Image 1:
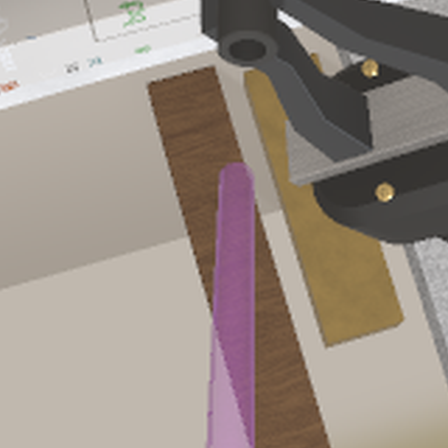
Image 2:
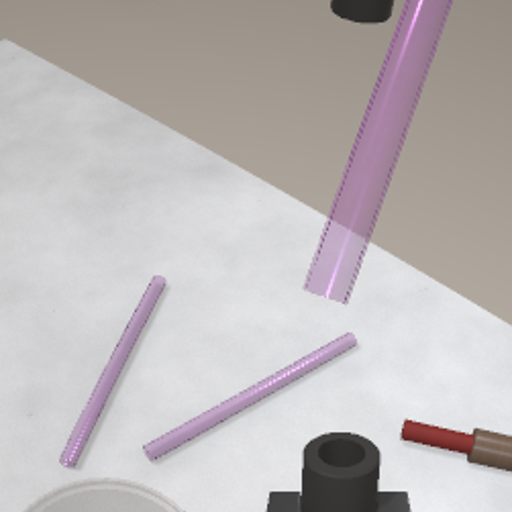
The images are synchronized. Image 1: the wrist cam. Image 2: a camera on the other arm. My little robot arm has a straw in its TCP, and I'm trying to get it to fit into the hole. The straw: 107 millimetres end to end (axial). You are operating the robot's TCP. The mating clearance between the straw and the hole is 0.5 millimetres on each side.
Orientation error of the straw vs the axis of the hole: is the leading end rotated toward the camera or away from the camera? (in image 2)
toward

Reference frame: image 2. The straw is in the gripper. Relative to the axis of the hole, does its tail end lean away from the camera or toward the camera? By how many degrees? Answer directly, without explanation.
away, 25 deg

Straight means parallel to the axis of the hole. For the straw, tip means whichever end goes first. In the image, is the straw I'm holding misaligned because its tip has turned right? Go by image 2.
No

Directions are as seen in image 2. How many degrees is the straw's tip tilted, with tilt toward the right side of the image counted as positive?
-17°

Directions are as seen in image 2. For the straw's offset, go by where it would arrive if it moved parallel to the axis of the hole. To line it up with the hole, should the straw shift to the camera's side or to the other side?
the other side
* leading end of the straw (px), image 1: (236, 177)
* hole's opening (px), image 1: (247, 50)
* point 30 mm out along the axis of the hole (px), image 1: (246, 173)
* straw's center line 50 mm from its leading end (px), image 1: (233, 337)
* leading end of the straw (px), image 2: (324, 296)
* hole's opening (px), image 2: (341, 452)
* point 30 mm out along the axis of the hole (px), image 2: (348, 288)
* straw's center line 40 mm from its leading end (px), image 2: (411, 52)
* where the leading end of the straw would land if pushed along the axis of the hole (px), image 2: (320, 456)
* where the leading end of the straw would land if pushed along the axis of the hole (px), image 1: (238, 58)
